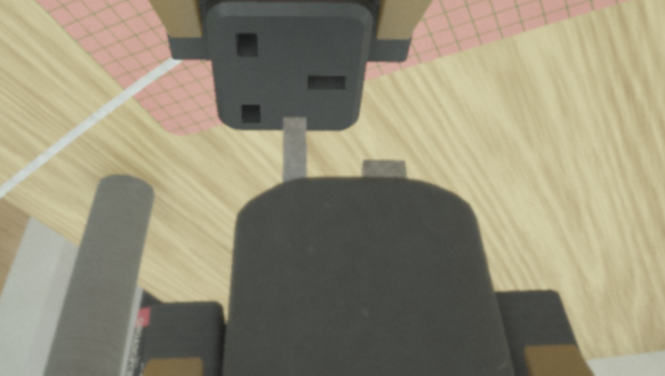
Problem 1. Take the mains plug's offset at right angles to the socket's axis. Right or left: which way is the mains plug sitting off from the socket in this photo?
right

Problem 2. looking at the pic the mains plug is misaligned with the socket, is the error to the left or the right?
to the right

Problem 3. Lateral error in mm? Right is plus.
10 mm
